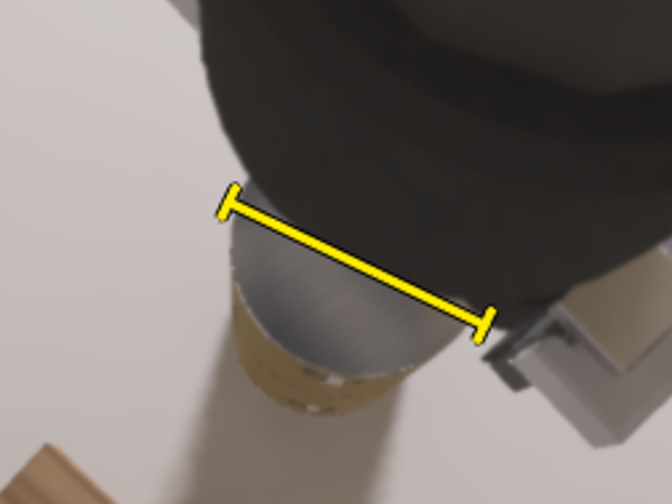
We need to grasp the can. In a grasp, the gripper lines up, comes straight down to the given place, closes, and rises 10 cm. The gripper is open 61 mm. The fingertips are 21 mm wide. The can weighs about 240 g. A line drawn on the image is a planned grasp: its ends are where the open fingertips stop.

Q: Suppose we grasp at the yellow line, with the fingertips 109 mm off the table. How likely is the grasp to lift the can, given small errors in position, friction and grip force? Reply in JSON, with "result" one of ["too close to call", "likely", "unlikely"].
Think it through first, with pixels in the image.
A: Open fingertips: [228, 202] and [484, 325]
Way in: clear.
The fingers overlap it by 25 mm from their tips.
Width at the pads: 52 mm
Once gripped, the pads press on it head-on.
Weight: about 240 g
Center of mass: [339, 290], 1 mm horizontally from the middle of where it's gripped
The pads can hold that.
Answer: {"result": "likely"}
